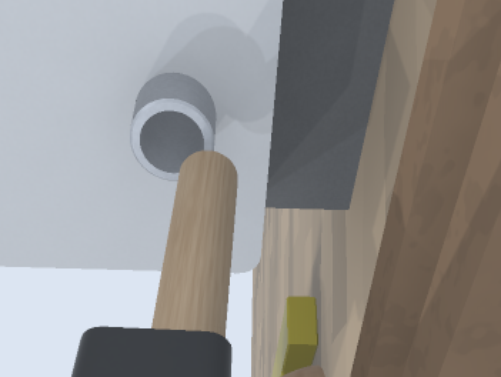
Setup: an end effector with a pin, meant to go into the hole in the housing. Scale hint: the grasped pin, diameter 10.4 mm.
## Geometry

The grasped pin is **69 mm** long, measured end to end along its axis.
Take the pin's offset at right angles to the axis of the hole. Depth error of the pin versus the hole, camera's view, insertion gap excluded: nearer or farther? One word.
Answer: farther
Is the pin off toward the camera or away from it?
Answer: away
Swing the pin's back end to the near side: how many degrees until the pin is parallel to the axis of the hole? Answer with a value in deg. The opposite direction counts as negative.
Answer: 1
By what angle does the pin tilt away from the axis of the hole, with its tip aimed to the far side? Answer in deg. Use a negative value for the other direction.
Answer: -1
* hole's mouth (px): (172, 143)
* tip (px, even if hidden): (208, 176)
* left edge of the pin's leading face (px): (182, 172)
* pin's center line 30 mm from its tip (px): (193, 294)
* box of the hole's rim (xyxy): [139, 110, 204, 173]
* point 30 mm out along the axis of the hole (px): (157, 258)
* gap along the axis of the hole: 0.4 mm
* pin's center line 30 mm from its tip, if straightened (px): (202, 292)
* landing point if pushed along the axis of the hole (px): (208, 175)
